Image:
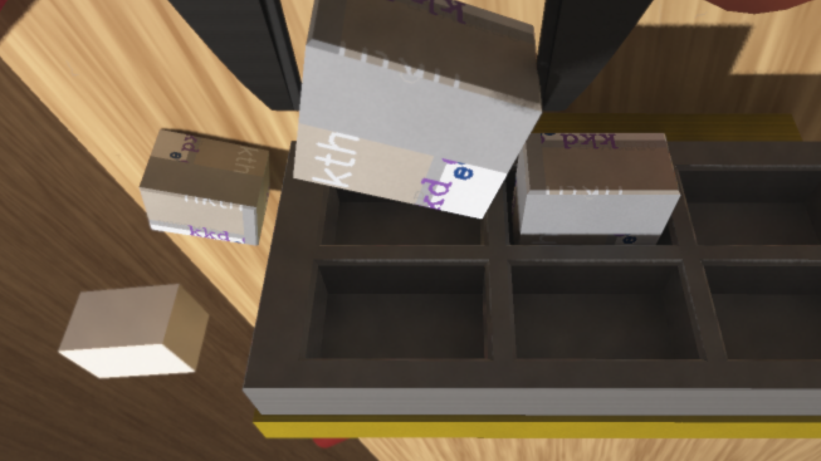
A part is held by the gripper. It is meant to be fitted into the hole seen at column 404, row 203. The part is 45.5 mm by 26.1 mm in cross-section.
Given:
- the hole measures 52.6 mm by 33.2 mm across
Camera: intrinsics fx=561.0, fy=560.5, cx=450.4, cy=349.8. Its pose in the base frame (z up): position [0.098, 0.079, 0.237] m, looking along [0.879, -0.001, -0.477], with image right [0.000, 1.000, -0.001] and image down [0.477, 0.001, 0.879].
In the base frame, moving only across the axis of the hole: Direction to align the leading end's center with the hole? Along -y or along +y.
-y
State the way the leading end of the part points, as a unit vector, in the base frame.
[0.95, -0.30, -0.03]
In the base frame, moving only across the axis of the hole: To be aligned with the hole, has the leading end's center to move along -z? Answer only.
Yes
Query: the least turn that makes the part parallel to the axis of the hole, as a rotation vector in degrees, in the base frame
[0, -2, 18]
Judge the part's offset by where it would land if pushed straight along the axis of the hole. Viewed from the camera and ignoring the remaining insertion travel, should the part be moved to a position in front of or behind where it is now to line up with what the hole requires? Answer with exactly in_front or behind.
behind
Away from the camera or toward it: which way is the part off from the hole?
toward
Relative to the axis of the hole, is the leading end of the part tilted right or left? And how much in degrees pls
Left, 17.3°
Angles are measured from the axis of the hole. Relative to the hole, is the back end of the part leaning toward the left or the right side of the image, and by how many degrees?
Toward the right side, 17.3 degrees
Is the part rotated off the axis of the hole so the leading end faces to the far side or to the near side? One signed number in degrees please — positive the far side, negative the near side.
4.3
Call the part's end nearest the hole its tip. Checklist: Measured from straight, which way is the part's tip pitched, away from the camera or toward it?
The tip is pitched 4.3° away from the camera.
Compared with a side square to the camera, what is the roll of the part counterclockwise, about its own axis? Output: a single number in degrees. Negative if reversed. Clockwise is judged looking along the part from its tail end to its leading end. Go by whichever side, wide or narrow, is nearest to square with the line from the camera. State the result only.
9.6
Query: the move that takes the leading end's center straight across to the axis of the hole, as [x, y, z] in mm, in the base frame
[0.0, -1.4, -24.8]
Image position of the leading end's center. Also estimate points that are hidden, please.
[393, 161]
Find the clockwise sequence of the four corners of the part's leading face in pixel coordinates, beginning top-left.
[309, 104], [475, 146], [477, 217], [297, 178]
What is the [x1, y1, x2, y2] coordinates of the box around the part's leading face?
[297, 104, 477, 217]
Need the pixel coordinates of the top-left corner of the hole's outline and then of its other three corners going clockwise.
[331, 167], [481, 167], [484, 242], [320, 242]
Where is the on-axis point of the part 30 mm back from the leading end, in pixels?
[425, 56]
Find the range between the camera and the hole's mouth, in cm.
19.5 cm
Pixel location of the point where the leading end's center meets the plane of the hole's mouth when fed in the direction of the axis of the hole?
[405, 262]
